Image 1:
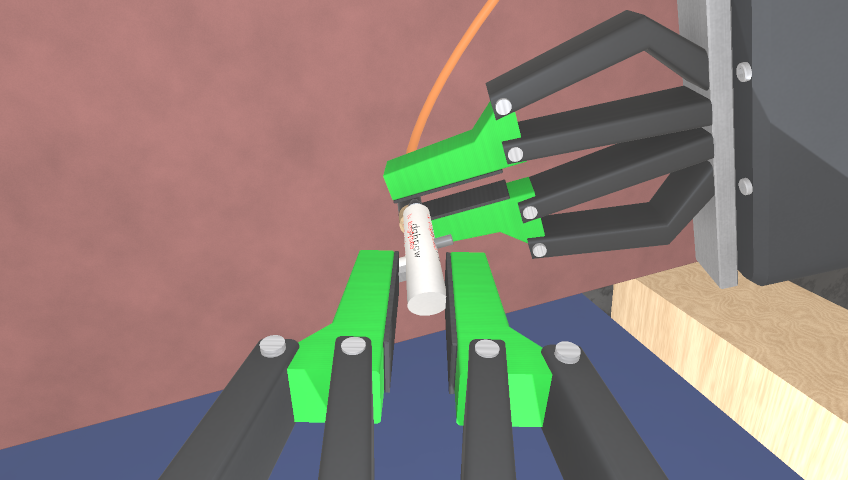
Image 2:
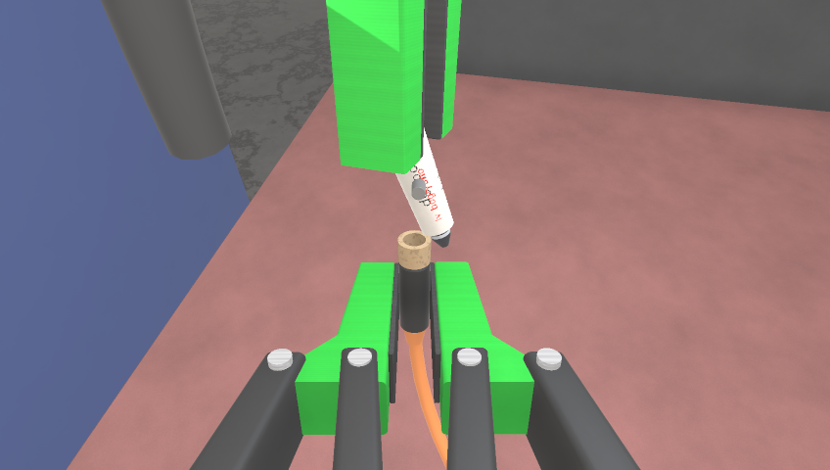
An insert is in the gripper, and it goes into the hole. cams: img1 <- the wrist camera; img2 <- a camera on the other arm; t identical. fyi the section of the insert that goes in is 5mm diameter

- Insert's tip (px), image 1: (414, 201)
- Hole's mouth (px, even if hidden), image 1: (412, 224)
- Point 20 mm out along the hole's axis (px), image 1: (417, 255)
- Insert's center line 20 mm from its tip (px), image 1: (421, 251)
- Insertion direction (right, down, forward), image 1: [-0.09, -0.46, 0.89]
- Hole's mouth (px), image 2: (414, 239)
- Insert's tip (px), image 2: (444, 244)
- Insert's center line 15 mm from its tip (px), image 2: (424, 191)
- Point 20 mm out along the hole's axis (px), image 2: (414, 166)
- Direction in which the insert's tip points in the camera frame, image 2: [0.34, 0.83, 0.44]
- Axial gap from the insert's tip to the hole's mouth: 1 mm
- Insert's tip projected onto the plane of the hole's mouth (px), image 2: (444, 246)
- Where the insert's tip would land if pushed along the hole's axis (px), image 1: (414, 200)
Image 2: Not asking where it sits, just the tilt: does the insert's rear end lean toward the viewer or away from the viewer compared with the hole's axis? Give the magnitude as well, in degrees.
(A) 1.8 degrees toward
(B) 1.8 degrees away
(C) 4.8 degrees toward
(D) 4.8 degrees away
D
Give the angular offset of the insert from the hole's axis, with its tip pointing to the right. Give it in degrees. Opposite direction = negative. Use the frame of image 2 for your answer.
20.2
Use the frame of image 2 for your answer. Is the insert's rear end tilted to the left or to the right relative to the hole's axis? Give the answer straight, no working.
Left
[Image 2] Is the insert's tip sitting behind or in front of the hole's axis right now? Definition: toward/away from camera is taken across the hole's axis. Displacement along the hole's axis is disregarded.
In front
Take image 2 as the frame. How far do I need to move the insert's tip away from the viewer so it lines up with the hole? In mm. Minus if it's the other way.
3
